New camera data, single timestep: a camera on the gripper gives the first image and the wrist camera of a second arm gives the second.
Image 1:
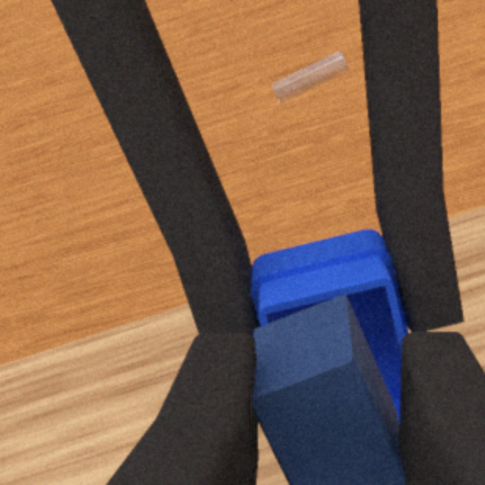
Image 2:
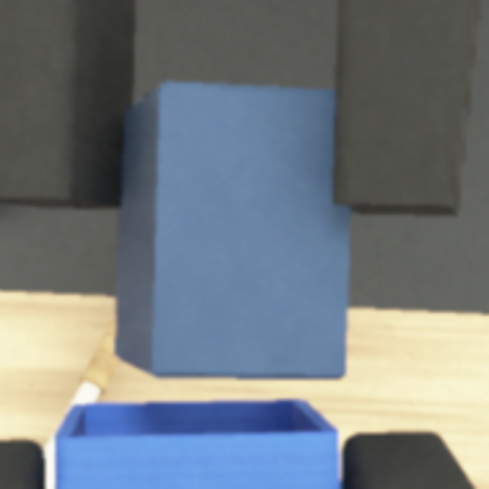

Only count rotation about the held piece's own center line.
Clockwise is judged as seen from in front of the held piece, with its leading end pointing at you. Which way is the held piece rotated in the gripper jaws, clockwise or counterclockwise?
clockwise

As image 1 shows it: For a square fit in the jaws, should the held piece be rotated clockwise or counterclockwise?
clockwise
